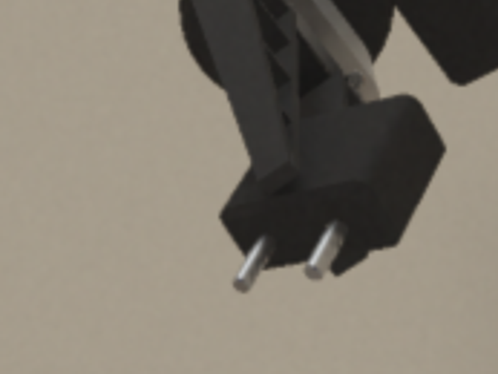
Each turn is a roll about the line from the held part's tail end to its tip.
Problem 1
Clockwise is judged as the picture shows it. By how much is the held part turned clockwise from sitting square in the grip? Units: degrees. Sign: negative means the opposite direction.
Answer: +8
